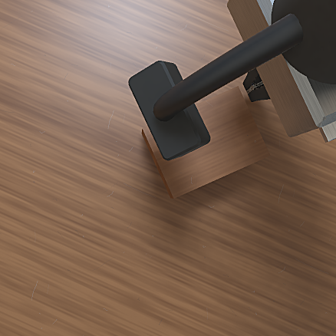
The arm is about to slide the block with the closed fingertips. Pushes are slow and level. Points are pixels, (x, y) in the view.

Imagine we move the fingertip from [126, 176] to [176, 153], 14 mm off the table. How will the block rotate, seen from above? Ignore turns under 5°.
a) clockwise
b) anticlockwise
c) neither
c
